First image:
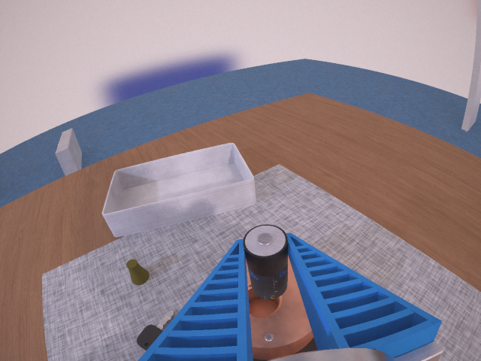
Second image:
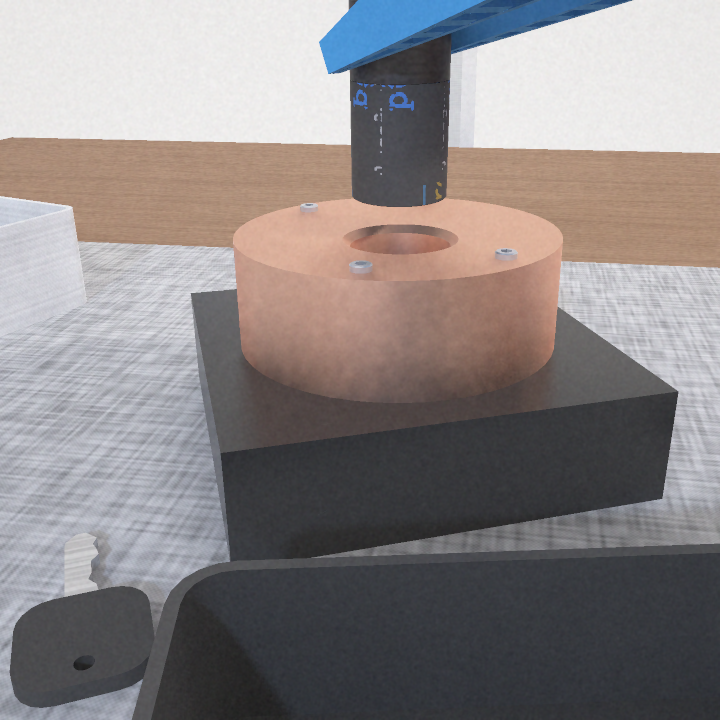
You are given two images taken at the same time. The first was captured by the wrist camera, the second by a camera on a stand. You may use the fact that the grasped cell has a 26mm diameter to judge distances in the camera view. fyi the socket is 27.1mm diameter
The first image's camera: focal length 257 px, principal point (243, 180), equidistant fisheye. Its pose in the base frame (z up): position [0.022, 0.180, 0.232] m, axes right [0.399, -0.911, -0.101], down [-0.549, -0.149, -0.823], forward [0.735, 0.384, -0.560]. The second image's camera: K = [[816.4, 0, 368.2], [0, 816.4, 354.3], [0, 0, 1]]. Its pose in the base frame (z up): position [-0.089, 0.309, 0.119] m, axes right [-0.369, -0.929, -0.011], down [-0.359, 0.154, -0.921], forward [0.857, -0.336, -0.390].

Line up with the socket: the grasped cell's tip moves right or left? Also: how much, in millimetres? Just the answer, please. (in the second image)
right, 0.4 mm
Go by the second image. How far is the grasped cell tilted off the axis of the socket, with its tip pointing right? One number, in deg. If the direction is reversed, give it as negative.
0
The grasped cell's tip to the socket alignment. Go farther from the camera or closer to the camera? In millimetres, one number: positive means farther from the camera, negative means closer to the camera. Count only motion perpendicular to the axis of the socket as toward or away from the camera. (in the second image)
-9.7
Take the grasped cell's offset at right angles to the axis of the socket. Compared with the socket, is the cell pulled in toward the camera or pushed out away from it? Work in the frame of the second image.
Pushed out
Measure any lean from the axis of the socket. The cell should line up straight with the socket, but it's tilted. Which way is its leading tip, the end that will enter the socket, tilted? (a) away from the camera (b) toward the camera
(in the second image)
a
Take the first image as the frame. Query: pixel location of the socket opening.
(261, 299)
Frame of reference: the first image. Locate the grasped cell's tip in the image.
(269, 284)
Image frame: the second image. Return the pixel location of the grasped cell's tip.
(399, 195)
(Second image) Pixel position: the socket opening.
(400, 238)
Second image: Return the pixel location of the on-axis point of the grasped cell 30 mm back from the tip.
(399, 81)
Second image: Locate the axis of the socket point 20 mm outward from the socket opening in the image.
(400, 162)
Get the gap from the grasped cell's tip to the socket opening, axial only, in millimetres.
9.4 mm
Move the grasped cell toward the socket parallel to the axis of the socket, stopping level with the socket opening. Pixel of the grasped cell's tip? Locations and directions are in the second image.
(399, 229)
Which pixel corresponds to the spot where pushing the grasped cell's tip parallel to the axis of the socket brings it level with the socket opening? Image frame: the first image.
(269, 290)
